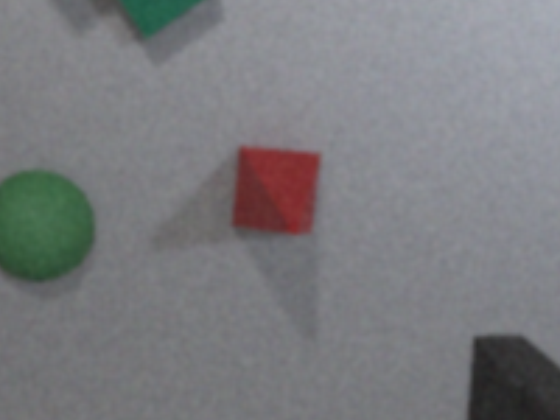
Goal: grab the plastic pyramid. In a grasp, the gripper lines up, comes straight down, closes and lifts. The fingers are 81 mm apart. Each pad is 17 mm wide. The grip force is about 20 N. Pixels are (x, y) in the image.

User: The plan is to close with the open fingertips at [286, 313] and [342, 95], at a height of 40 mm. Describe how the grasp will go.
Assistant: It's held firmly, and lifts cleanly.
